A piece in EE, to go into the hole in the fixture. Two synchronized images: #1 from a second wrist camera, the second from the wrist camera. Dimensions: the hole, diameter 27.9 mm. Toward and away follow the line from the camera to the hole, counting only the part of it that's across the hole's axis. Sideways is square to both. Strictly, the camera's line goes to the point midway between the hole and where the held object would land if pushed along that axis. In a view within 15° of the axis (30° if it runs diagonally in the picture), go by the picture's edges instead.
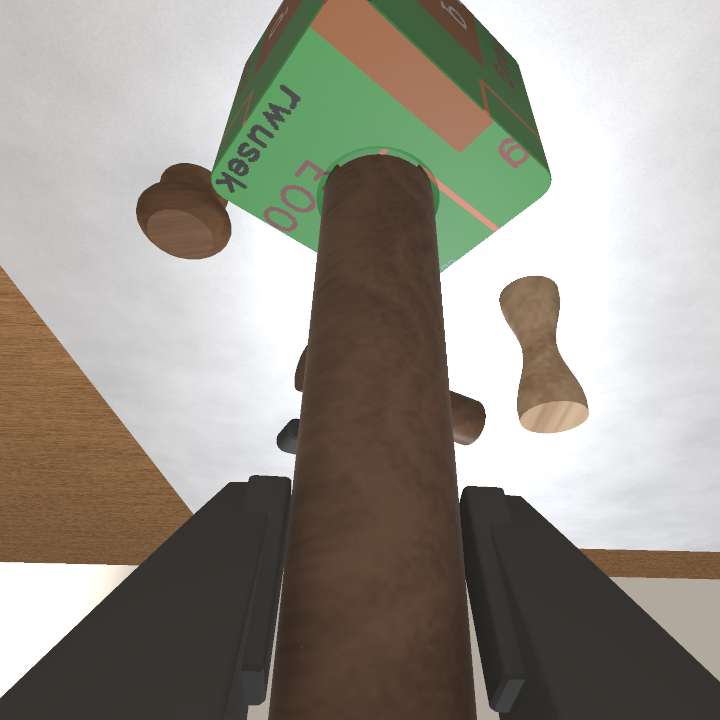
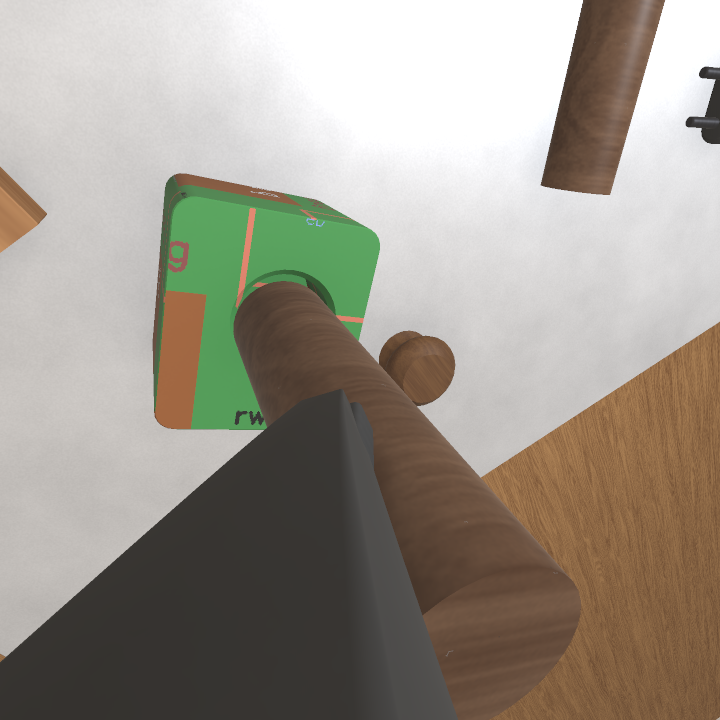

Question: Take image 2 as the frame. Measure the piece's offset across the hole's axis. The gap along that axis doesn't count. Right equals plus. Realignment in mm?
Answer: 1.4 mm

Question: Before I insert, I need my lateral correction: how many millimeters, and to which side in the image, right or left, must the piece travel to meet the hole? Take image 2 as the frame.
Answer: 1.4 mm, right
